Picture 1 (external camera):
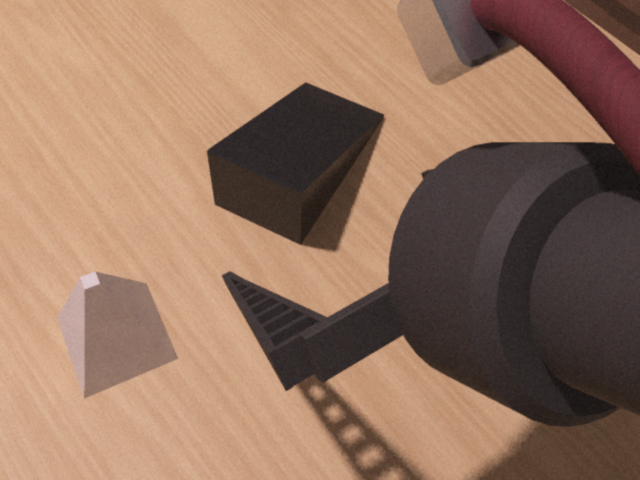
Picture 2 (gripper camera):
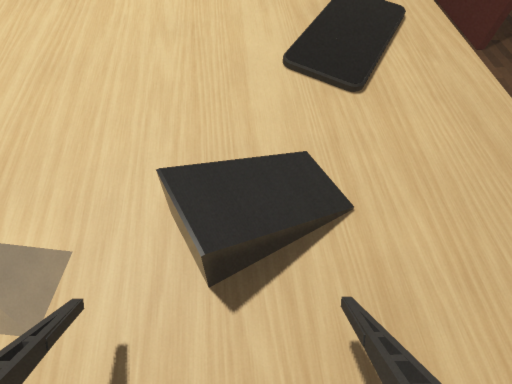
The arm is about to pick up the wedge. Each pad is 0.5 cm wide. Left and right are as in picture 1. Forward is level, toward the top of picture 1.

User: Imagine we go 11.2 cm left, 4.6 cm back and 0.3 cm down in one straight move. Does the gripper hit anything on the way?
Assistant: Yes.
